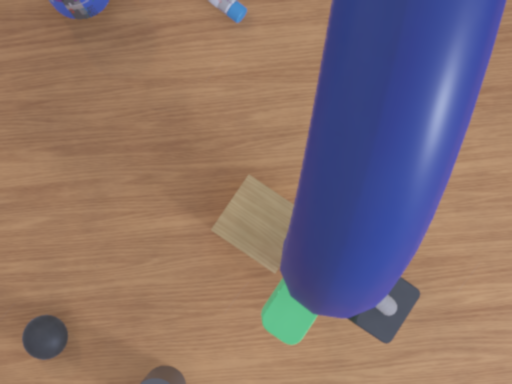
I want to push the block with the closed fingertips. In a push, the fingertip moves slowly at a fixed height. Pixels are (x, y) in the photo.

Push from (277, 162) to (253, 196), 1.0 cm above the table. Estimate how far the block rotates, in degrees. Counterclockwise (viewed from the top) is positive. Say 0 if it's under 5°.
20
